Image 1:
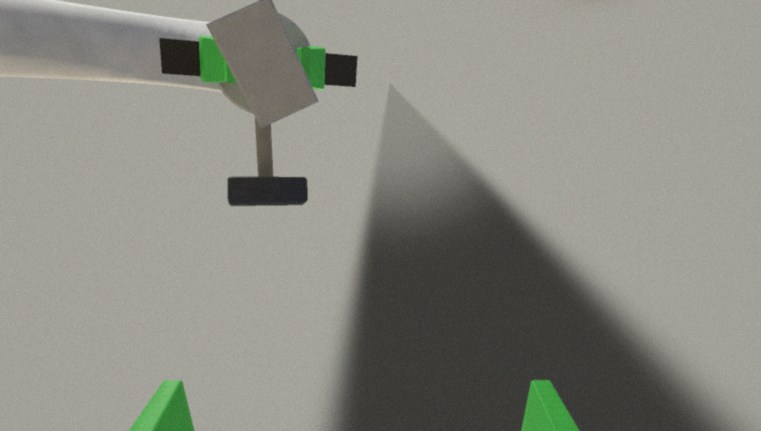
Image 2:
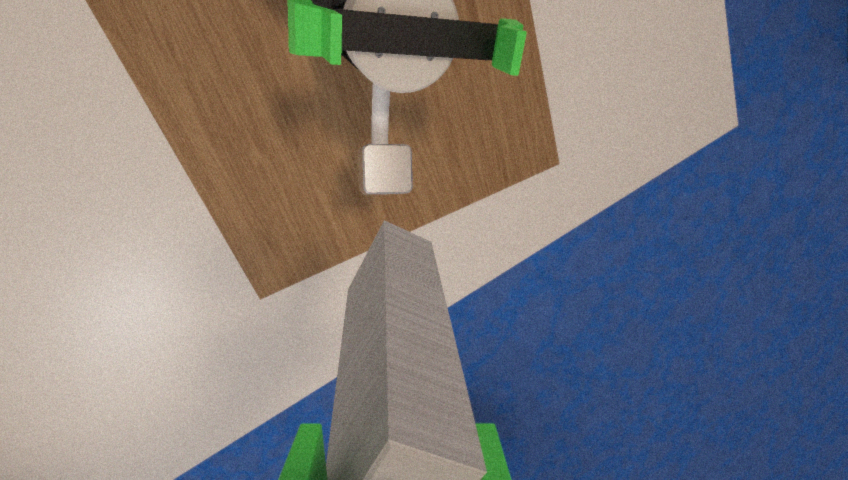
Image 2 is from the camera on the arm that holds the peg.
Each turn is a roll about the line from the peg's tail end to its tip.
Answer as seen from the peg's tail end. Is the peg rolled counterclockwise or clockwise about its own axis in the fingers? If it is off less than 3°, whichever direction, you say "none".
Clockwise
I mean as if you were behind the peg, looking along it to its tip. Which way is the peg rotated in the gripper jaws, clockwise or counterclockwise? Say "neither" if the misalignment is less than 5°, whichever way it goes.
Clockwise
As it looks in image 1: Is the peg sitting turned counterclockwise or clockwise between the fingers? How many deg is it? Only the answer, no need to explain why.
28° counterclockwise
